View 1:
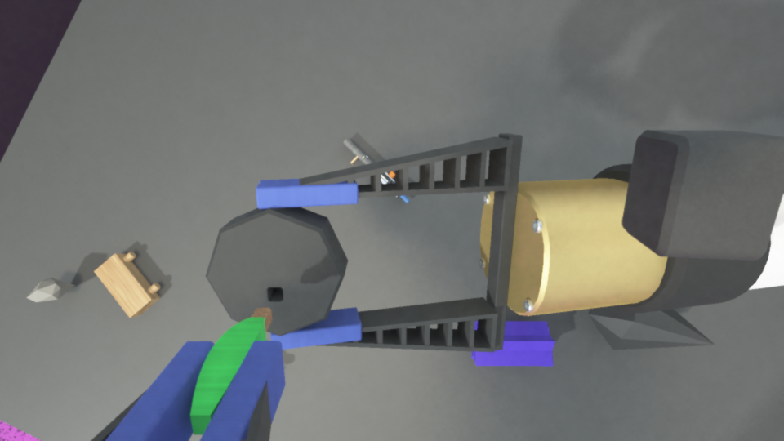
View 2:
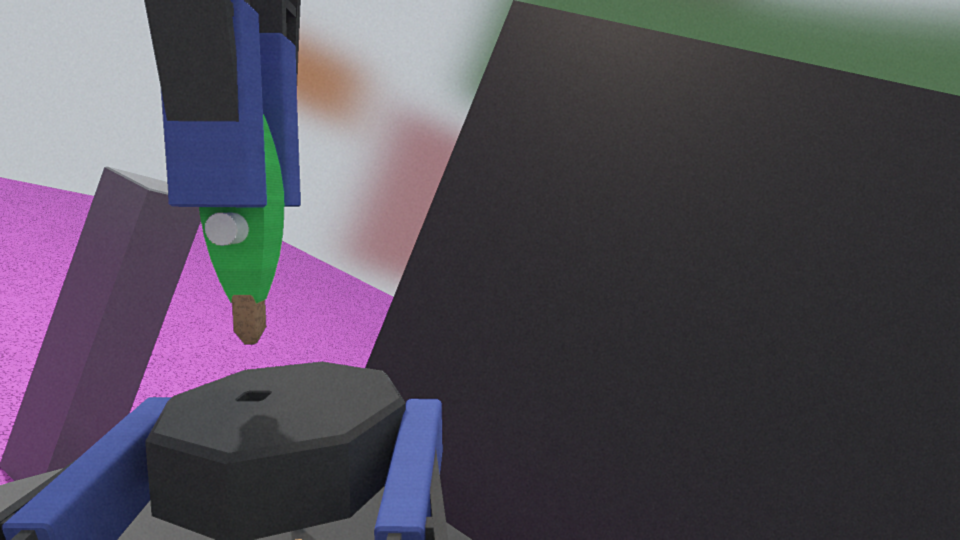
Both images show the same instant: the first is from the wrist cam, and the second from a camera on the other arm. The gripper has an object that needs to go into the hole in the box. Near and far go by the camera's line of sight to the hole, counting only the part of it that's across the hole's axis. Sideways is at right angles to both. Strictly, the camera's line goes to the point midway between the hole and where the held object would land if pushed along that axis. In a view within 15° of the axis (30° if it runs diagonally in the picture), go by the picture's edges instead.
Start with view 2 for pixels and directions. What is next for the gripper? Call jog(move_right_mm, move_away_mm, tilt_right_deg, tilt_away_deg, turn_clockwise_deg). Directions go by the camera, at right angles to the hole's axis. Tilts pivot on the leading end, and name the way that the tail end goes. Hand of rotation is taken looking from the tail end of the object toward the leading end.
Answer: jog(0.0, 0.0, 0, 0, 0)
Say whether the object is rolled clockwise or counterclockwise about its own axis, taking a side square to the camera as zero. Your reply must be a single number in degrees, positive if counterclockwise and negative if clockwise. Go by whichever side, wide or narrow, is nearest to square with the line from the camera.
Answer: -25.6
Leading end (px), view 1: [266, 310]
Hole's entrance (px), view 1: [275, 294]
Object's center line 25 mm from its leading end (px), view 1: [242, 353]
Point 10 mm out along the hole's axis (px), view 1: [267, 307]
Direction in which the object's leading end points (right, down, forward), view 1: [-0.01, -0.29, 0.96]
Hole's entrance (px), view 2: [253, 395]
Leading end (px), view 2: [251, 343]
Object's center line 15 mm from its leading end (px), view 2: [247, 275]
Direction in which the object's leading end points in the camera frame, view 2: [-0.01, 0.99, 0.13]
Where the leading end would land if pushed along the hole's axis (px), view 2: [253, 395]
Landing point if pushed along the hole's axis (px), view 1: [275, 294]
